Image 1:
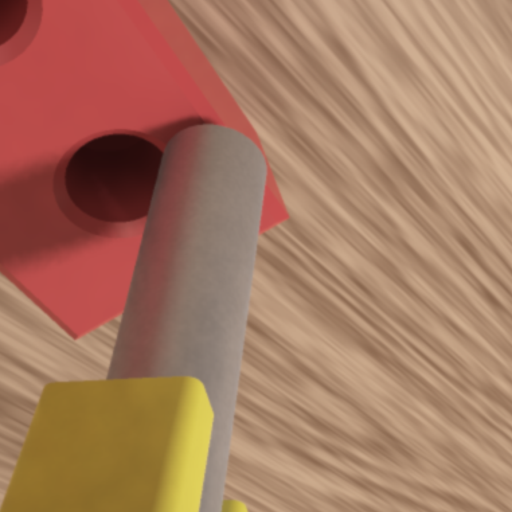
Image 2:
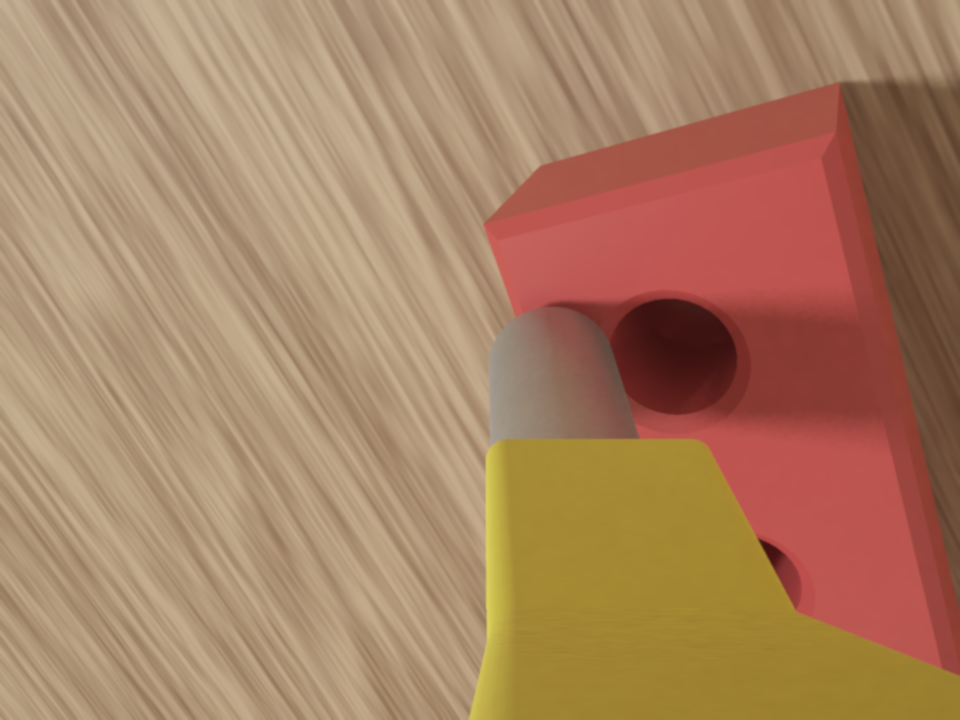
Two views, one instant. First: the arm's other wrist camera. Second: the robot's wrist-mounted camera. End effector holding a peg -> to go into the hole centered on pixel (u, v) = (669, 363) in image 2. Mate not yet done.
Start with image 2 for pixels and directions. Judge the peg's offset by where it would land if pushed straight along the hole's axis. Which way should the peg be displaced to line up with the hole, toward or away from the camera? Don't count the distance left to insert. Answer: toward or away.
toward
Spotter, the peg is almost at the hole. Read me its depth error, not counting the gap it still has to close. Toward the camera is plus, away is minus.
-5.8 mm
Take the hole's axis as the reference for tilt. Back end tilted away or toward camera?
toward
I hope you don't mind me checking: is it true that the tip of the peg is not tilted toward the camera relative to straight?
Yes
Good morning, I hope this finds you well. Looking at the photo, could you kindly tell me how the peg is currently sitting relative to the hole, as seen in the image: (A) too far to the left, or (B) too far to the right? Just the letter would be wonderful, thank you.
A
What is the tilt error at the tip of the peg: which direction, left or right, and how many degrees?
Left, 15°
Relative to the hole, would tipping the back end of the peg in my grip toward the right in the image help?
No
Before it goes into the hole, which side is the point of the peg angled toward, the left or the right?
It's angled toward the left.
